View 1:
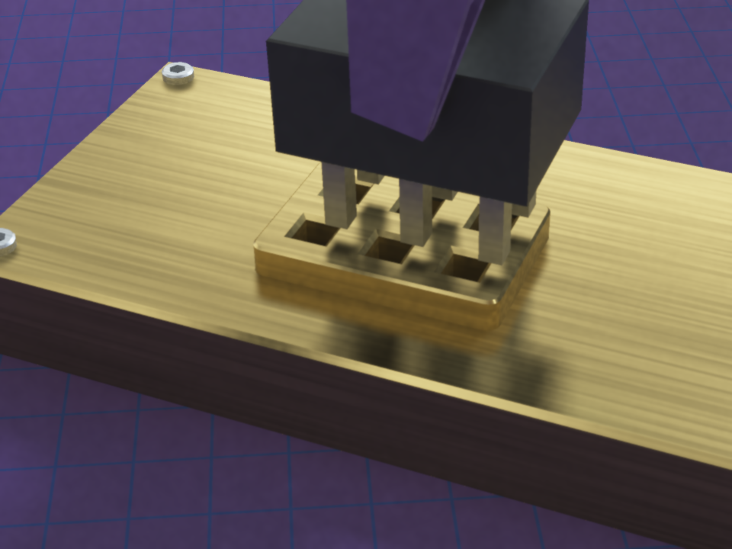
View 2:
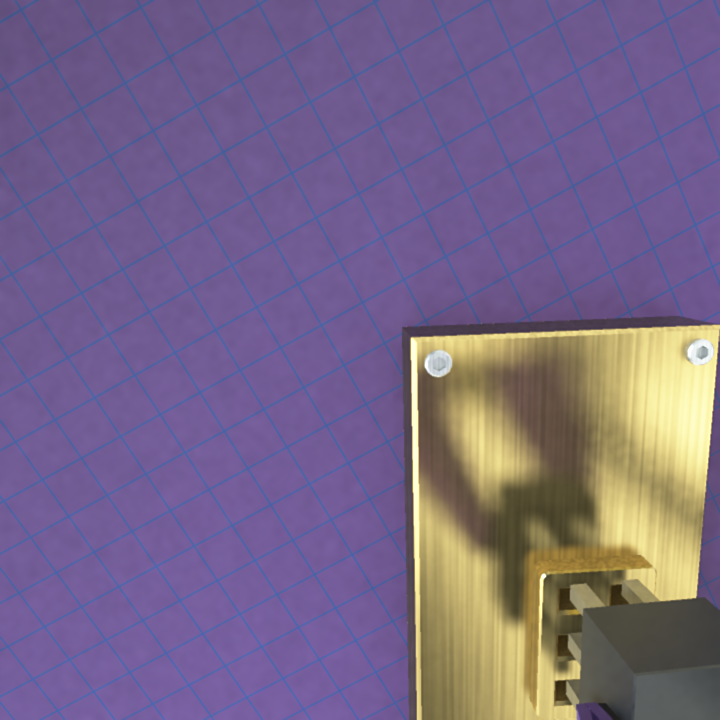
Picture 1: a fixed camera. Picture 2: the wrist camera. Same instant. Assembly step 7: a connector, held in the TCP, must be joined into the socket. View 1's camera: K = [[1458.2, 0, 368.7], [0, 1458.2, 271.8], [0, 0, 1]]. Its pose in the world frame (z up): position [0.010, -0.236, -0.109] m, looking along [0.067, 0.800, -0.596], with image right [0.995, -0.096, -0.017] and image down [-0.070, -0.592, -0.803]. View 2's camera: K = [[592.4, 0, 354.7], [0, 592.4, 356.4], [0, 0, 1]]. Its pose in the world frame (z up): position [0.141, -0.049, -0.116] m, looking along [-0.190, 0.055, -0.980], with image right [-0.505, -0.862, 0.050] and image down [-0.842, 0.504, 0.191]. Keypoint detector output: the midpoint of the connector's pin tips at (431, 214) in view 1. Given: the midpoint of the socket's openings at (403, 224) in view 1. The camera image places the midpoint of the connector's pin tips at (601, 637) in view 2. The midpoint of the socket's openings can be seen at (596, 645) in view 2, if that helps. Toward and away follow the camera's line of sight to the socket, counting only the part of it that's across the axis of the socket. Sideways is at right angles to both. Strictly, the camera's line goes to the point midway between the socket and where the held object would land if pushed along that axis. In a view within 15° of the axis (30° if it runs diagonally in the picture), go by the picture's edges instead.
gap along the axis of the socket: 2.8 mm
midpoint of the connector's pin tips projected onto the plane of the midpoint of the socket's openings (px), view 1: (430, 229)
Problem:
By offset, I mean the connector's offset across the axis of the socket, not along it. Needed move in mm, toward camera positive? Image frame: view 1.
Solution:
-1.3 mm
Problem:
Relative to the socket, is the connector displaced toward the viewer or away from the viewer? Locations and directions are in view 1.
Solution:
Toward the viewer
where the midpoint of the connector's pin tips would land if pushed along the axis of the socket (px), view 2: (595, 629)
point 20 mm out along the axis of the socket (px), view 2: (641, 713)
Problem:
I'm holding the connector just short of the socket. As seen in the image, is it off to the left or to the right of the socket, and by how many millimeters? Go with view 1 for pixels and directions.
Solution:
To the right, 4.1 mm
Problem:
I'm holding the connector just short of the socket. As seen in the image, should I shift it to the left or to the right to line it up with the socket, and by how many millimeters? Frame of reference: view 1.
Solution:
To the left, 4.1 mm
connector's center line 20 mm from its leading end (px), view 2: (653, 704)
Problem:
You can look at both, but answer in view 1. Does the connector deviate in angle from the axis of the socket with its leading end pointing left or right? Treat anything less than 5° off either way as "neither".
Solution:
neither
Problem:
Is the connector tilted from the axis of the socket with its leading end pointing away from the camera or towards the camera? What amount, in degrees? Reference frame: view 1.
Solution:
away, 3°
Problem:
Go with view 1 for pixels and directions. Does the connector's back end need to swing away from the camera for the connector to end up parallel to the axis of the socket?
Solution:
yes
